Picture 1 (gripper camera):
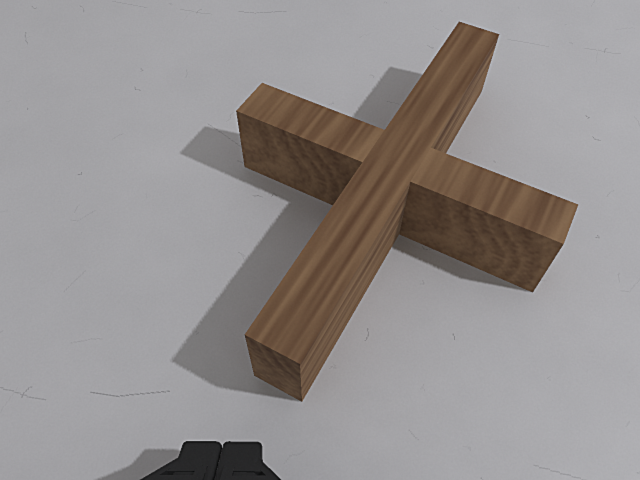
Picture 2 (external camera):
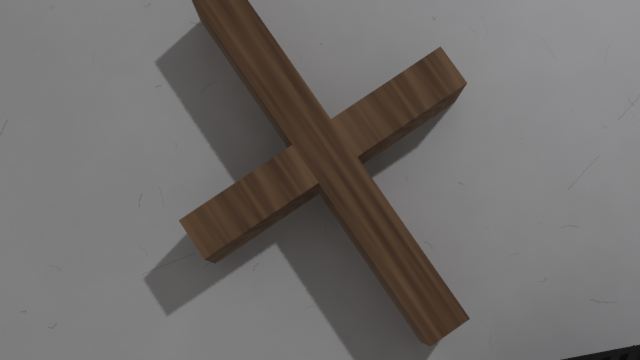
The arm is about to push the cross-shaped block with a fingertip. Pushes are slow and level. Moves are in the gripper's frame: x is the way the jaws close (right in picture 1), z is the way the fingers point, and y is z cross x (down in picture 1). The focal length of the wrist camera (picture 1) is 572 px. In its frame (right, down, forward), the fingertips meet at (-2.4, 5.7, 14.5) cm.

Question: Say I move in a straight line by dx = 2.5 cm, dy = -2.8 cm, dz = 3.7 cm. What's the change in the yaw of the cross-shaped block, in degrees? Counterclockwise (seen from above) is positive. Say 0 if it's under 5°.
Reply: 0
